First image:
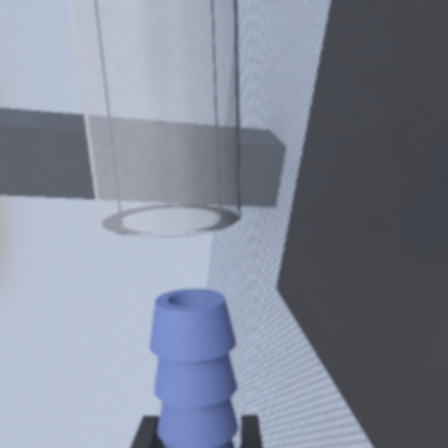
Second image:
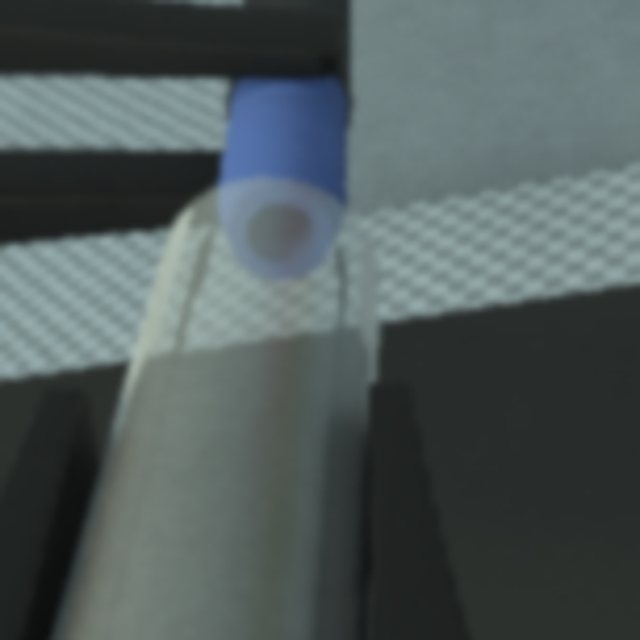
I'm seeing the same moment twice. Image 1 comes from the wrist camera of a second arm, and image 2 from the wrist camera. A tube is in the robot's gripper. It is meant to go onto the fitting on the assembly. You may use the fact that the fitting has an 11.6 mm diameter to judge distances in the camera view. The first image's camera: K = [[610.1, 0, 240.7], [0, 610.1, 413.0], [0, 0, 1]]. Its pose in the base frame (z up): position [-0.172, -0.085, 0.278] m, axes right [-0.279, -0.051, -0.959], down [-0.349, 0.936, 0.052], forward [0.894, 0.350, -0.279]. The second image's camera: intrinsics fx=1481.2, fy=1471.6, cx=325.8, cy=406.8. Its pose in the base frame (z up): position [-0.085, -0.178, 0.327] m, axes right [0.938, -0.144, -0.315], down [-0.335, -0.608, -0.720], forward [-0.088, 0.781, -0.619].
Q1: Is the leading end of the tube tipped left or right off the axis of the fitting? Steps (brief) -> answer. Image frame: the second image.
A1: Leading end at (271, 273)
30 mm back along its center line: (233, 512)
If it were straight, that would be at (252, 511)
The difference has a component of 18.8 px left
At about 16.32 px/mm, that's 18.8 / 16.32 = 1.2 mm
Its back end leans asin(1.2 / 30) = 2° that way, so its leading end points right
So: Right
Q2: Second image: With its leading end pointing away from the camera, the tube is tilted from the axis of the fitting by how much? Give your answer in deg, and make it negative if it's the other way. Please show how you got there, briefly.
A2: If it were straight, the tube would be seen about 29° from end-on
It's seen about 30° from end-on
Its back end leans 30 - 29 = 1° away from the camera, so its leading end points towards the camera
So: -1
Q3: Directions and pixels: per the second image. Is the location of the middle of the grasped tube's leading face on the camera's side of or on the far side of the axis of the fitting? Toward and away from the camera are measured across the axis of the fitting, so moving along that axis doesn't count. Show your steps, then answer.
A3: The second image: leading end at (271, 273), fitting at (280, 233)
The first image: leading end at (171, 219), fitting at (190, 299)
Let g be the gap along the axis, d the offset away from the second image's camera, and s the offset to the right in the second image
s ≈ -0.5 mm
In the second image it looks 3.2 mm out along the axis: 0.46 g + 0.89 d = 3.2
In the first image it looks 9.5 mm out along the axis: 0.95 g - 0.07 d + 0.3 s = 9.5
Solving: g = 10.0 mm, d = -1.6 mm
So: Camera's side
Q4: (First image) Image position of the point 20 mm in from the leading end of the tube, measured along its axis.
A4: (155, 21)
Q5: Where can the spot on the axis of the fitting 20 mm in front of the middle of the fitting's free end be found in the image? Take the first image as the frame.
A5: (179, 127)
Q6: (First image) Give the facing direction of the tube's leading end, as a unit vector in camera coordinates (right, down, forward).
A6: [0.02, 0.85, 0.52]
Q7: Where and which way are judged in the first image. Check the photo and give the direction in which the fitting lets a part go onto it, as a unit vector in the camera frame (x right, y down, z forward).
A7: [0.02, 0.87, 0.48]
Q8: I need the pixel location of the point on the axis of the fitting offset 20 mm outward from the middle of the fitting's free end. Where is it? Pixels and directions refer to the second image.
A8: (270, 360)
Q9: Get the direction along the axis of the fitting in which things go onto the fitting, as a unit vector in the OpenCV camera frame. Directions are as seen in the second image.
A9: [0.01, -0.56, 0.83]
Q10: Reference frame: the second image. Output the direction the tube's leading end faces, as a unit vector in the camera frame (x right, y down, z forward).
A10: [0.05, -0.57, 0.82]
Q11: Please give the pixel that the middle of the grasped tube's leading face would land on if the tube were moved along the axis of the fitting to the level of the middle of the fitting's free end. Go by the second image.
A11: (275, 215)
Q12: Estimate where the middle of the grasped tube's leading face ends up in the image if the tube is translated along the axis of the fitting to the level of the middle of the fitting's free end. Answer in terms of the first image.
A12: (176, 299)
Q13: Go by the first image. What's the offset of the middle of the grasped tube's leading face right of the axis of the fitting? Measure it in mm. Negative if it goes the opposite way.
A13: -1.7
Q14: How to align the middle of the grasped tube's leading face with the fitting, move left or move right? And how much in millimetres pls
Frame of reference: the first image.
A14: Right, 1.7 mm
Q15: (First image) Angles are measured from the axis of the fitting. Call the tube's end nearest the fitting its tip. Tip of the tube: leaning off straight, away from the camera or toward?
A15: Away
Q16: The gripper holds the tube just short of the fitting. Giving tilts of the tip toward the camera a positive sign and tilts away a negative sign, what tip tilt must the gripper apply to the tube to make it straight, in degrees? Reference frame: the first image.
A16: +2°
